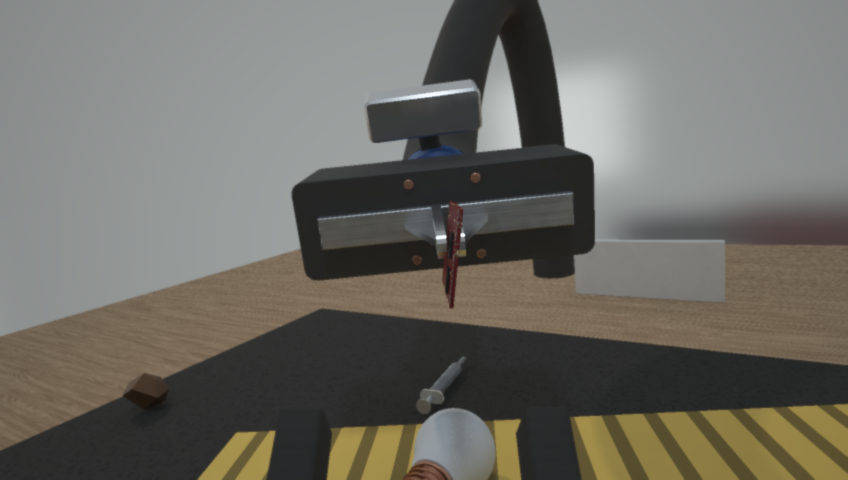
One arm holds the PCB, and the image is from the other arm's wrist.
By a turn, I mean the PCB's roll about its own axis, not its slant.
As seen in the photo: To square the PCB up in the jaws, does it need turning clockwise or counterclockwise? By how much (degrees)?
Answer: 11 degrees counterclockwise
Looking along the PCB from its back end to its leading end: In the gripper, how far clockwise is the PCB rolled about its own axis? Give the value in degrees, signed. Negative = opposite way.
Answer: -11
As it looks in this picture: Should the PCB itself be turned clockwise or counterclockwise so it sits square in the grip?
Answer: Counterclockwise
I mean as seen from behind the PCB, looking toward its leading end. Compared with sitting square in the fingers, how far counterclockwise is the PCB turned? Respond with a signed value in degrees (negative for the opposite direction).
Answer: 11
